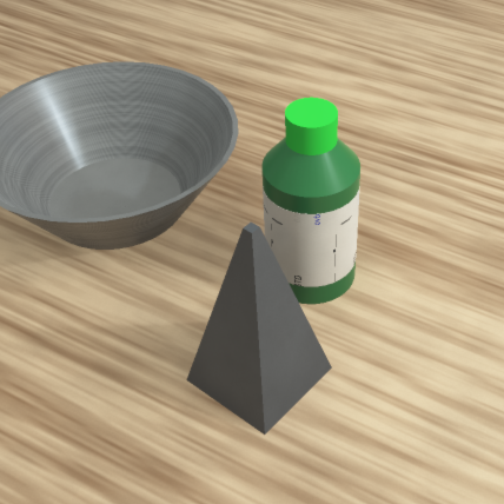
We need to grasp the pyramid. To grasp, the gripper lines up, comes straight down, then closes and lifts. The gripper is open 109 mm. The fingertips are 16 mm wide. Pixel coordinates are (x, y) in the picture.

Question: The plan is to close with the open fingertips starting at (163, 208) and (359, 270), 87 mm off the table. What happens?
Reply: A finger catches its edge, and pushes it aside.
